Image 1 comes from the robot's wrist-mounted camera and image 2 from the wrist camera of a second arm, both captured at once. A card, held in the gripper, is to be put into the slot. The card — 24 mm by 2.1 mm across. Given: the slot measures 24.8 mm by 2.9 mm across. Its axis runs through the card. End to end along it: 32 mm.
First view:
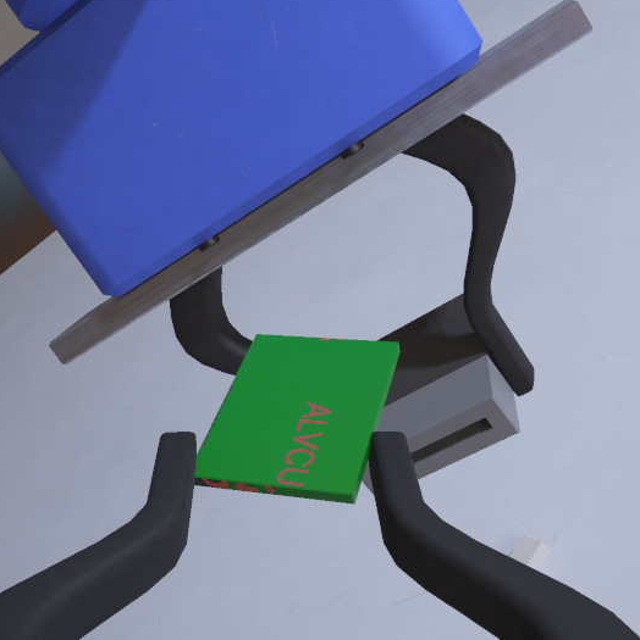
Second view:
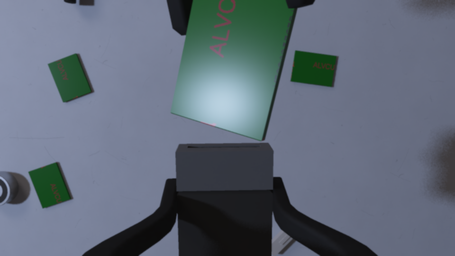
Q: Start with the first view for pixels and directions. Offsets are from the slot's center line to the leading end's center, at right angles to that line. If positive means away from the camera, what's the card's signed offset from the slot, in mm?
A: -32.0 mm
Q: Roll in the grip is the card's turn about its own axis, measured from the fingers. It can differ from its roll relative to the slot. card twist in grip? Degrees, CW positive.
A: -10.6°
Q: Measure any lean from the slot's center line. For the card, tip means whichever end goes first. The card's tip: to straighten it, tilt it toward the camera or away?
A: Away, by 8.6°.
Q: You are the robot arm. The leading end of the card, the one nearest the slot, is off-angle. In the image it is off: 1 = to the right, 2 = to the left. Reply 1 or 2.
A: 1
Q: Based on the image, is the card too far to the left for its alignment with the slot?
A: Yes
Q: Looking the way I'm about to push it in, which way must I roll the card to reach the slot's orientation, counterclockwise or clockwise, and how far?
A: Counterclockwise, 28.8°.
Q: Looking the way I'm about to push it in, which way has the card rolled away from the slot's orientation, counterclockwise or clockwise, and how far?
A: Clockwise, 28.8°.
